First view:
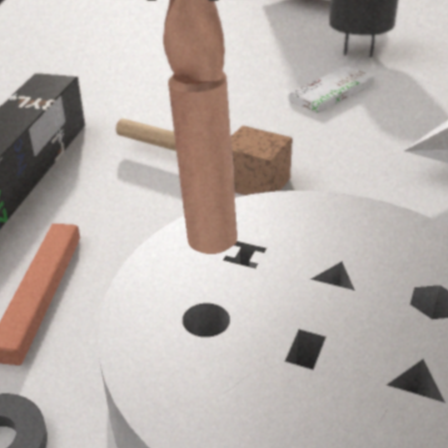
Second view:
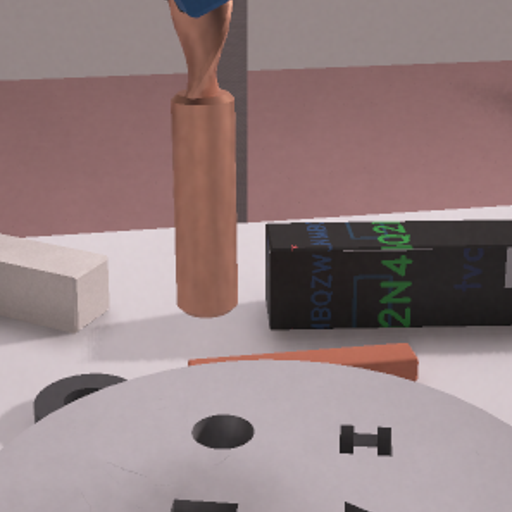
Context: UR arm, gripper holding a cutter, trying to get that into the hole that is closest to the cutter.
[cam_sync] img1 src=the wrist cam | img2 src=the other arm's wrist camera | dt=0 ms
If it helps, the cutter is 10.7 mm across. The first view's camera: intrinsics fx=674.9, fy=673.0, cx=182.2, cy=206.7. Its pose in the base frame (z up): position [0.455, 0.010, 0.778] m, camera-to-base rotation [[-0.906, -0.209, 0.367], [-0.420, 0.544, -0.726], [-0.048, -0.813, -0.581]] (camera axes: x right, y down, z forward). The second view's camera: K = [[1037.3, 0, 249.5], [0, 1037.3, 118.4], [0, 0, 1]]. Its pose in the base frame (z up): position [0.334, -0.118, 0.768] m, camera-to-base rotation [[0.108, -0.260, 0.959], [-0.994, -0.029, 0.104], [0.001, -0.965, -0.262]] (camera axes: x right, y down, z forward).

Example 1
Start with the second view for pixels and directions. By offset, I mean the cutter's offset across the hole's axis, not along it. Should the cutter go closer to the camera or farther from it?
Farther
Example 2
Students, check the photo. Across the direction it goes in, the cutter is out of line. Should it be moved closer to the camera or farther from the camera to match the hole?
Farther
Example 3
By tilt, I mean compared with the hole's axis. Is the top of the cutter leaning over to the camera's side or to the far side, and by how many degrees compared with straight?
To the far side, 3 degrees.
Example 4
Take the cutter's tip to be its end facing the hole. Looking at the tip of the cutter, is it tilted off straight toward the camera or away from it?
Toward
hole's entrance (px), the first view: (206, 319)
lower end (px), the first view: (212, 241)
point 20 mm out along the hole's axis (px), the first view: (203, 255)
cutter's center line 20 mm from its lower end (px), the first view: (205, 161)
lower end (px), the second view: (207, 308)
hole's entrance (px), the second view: (223, 431)
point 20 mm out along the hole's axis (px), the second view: (222, 333)
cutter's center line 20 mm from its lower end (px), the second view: (205, 198)
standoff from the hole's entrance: 26.3 mm
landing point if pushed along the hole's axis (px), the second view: (209, 440)
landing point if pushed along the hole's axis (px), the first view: (215, 329)
